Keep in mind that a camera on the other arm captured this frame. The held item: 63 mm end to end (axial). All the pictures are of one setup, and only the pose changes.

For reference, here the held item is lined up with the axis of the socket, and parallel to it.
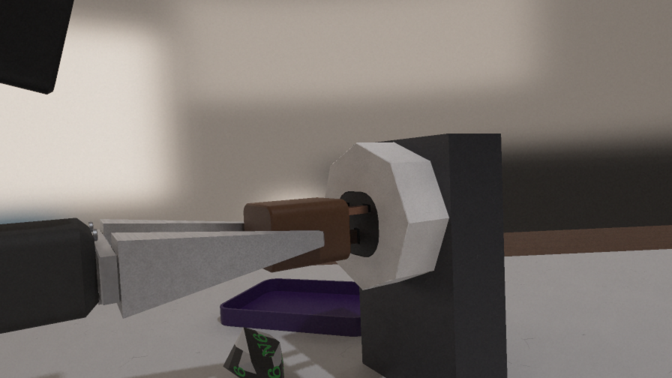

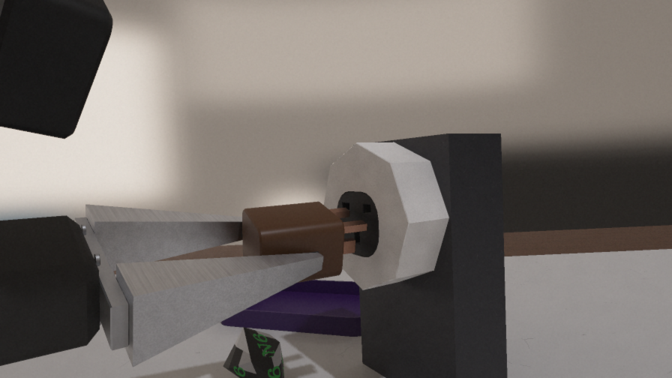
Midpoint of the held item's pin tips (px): [355, 233]
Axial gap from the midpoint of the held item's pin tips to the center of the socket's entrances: 4 mm

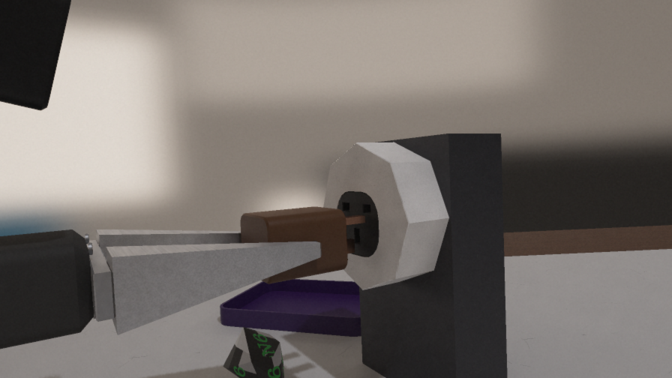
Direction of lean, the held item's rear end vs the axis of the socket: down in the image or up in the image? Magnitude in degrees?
0.0 degrees
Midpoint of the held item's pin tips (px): [352, 233]
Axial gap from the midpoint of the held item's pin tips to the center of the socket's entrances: 3 mm
